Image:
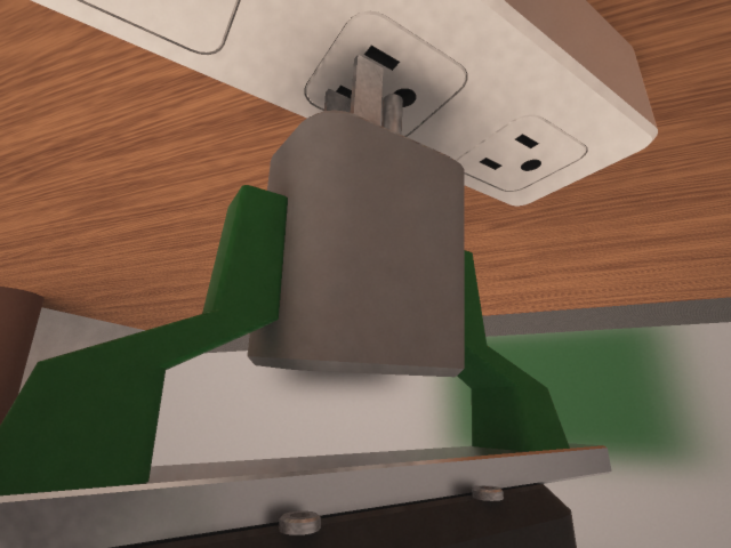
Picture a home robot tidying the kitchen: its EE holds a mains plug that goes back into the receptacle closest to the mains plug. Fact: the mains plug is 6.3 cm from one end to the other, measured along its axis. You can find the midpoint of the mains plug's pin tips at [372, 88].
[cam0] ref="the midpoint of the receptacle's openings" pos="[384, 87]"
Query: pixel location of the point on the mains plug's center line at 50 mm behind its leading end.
[359, 306]
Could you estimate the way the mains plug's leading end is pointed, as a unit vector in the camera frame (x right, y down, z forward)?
[0.06, -0.97, 0.22]
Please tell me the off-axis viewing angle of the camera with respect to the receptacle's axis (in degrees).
45.3°
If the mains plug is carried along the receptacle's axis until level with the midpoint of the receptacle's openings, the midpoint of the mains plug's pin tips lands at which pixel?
[372, 80]
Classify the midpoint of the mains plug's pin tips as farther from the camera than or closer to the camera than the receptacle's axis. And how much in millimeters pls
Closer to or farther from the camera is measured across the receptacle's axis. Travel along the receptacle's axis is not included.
Closer, 2.2 mm
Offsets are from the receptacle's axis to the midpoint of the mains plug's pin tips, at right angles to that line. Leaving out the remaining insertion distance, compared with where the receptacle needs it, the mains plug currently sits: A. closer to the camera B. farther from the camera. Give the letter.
A
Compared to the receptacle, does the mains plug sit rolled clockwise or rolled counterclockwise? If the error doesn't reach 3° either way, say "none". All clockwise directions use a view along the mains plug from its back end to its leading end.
none
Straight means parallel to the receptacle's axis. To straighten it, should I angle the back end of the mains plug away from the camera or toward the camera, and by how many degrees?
Toward the camera, 6.5 degrees
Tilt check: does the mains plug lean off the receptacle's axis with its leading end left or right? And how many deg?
Right, 3.5°
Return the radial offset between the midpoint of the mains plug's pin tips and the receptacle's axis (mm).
3.5 mm
